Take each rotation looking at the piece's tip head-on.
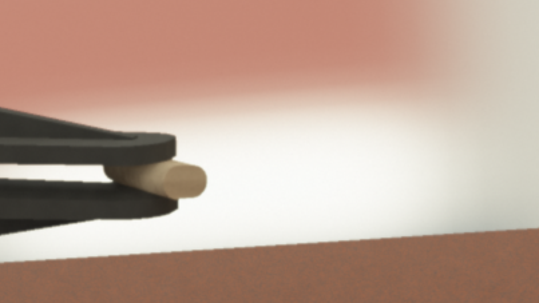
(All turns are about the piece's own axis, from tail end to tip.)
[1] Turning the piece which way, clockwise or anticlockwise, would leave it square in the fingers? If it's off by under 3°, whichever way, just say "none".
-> anticlockwise
